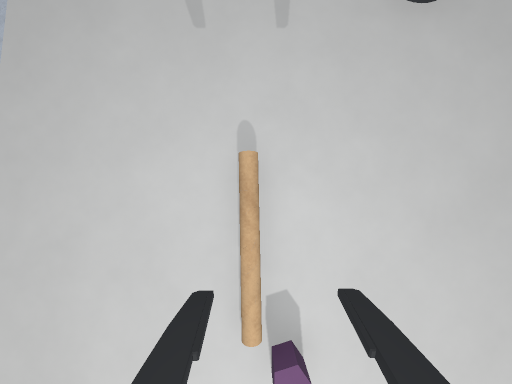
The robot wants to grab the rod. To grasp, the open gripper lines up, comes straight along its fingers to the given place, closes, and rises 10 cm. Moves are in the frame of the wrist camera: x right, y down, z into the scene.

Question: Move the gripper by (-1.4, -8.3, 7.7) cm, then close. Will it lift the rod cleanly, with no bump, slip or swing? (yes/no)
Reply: no

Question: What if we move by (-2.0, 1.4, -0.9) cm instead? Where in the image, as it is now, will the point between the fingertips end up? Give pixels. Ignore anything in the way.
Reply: (232, 334)

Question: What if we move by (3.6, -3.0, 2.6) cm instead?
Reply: (330, 223)

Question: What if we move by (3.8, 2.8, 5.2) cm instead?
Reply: (319, 295)

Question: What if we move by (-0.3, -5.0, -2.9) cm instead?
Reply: (273, 190)
